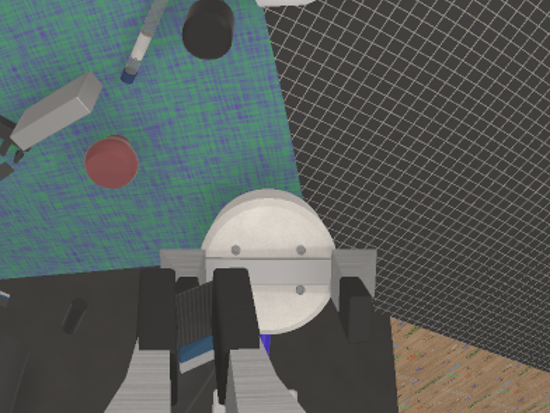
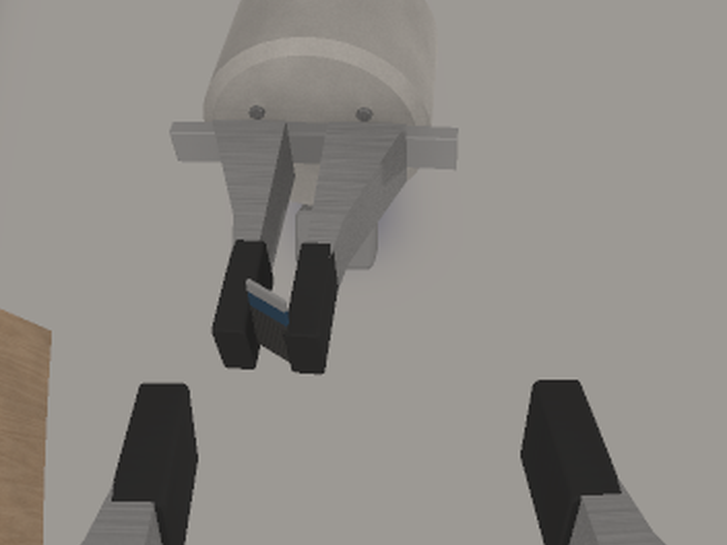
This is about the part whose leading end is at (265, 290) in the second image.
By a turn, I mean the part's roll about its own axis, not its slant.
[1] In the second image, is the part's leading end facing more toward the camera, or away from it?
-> Toward
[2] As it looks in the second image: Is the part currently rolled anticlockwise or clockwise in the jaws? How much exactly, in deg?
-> Clockwise, 28 degrees
